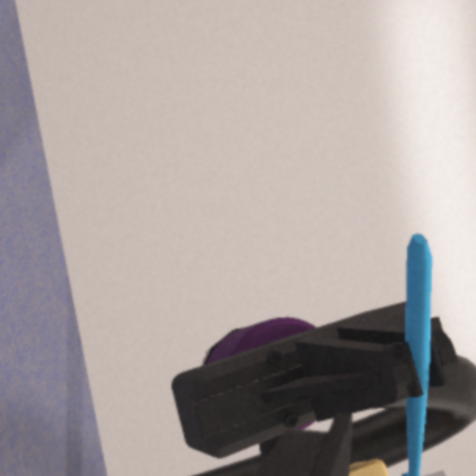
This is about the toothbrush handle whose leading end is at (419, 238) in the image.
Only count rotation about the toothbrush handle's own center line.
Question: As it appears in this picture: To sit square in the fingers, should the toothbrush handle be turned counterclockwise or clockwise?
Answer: counterclockwise

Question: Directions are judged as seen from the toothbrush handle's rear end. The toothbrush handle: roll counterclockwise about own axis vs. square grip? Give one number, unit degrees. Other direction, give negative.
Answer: 13
